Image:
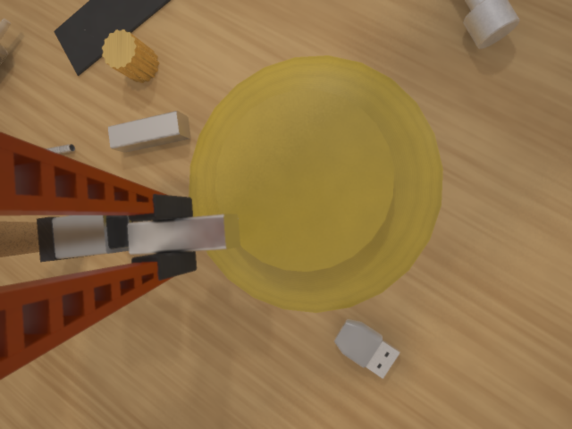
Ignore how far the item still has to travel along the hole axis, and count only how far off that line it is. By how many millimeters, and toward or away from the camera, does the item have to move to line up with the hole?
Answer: 5 mm toward the camera.

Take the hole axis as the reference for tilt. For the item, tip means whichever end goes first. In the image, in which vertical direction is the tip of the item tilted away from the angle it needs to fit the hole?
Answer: Up

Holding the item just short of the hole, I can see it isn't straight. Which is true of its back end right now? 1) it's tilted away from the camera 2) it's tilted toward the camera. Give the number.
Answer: 2

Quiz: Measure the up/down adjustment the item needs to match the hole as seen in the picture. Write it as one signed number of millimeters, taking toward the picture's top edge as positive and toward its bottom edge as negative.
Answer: +3 mm

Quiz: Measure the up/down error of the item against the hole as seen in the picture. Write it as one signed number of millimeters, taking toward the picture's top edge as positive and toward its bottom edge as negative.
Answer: -3 mm
